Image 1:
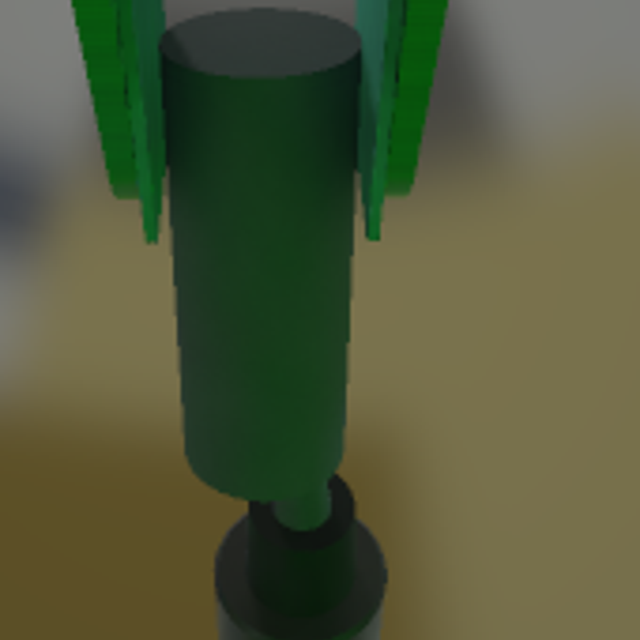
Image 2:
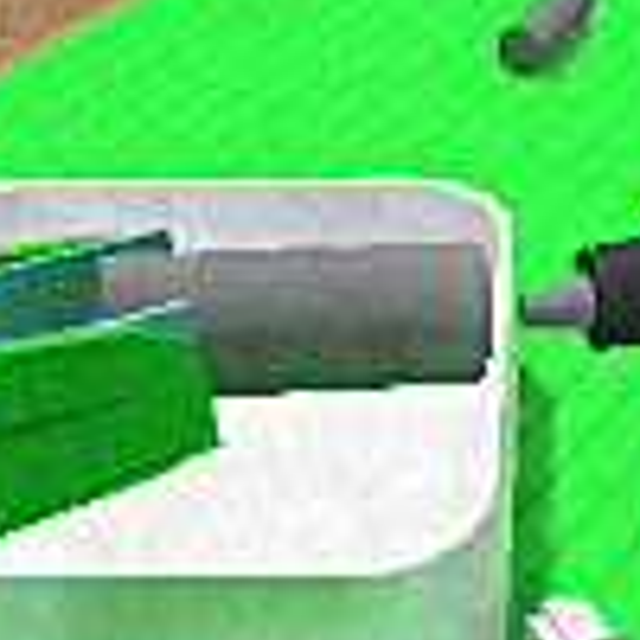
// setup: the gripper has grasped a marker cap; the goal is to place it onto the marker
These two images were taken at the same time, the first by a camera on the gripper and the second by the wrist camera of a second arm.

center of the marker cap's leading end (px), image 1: (264,444)
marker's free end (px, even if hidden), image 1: (303,459)
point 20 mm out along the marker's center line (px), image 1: (307,315)
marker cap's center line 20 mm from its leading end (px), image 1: (262,272)
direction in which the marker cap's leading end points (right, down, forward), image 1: [0.01, 0.86, 0.50]
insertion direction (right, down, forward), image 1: [0.01, 0.79, 0.62]
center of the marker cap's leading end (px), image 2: (474,312)
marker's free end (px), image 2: (521,311)
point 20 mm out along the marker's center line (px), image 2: (340,343)
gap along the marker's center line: 4 mm
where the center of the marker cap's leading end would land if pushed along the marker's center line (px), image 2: (511,306)
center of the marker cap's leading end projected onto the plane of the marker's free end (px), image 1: (264,472)

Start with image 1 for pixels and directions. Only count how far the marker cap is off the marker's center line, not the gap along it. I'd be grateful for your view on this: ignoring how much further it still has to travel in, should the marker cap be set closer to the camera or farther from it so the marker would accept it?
farther

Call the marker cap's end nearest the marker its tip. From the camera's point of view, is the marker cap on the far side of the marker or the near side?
The near side

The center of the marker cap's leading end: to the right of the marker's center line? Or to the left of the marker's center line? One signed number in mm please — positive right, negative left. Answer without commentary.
-4

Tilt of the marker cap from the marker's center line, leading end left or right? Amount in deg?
0.3° right

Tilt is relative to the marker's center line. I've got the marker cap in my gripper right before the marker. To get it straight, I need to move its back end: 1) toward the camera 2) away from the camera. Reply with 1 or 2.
1

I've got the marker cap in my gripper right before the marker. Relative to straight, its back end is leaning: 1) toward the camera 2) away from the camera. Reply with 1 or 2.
2
